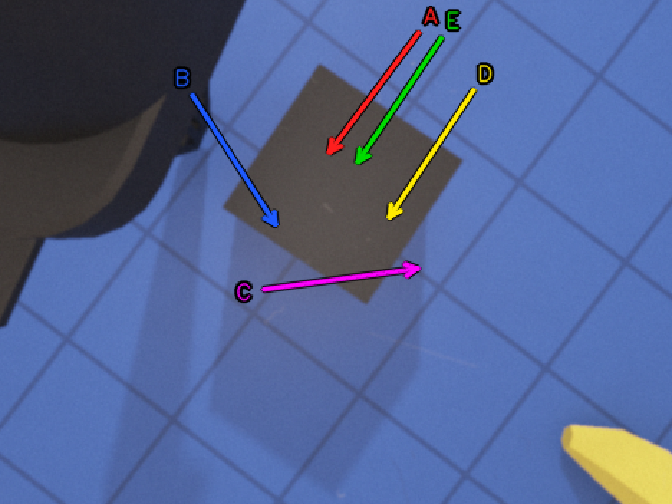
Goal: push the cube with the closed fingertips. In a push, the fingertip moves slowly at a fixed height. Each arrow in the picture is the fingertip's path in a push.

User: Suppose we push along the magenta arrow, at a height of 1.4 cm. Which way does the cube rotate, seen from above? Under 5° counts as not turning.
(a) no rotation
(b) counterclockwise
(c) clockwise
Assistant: b

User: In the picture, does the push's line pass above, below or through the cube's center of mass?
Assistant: Below it

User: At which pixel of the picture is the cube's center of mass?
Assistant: (337, 190)

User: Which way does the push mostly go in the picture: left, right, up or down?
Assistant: right

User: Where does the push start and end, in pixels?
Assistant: From (263, 289) to (417, 268)
